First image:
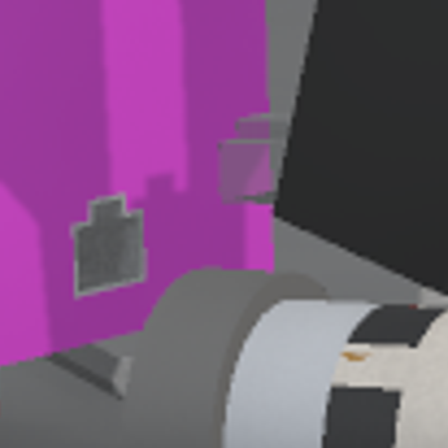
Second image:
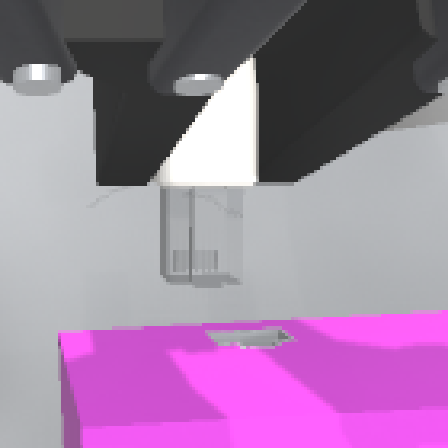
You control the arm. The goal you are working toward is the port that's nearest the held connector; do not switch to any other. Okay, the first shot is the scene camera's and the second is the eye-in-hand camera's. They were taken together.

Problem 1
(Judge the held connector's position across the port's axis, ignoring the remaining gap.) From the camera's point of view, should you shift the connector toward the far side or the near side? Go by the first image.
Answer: The near side
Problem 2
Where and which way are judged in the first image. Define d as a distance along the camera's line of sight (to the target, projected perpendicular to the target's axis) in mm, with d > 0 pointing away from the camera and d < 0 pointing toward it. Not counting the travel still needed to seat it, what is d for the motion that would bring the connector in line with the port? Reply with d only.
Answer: -9
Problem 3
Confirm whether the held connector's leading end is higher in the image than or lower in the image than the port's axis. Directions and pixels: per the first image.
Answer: higher
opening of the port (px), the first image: [109, 252]
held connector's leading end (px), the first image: [250, 165]
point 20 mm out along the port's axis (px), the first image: [258, 263]
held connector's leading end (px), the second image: [200, 278]
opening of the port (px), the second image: [250, 336]
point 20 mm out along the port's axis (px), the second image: [245, 219]
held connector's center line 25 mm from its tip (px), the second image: [201, 119]
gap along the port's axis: 12 mm
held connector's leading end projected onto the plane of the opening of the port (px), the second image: [203, 355]
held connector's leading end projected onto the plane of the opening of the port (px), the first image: [160, 160]
